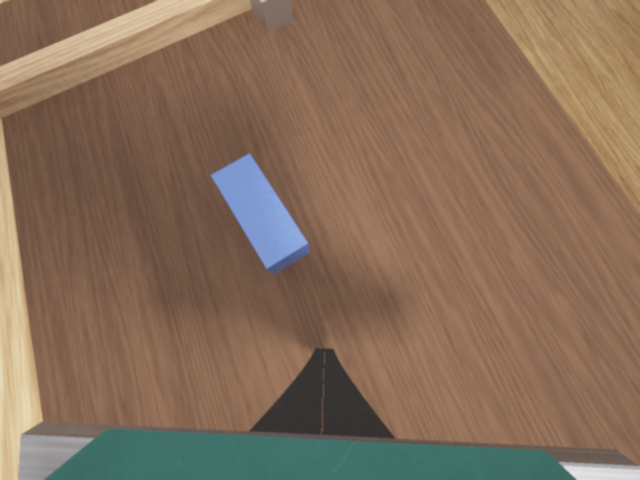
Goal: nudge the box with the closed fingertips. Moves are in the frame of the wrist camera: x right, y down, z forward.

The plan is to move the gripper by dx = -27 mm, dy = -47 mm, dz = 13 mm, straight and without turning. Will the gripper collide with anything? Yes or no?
Yes
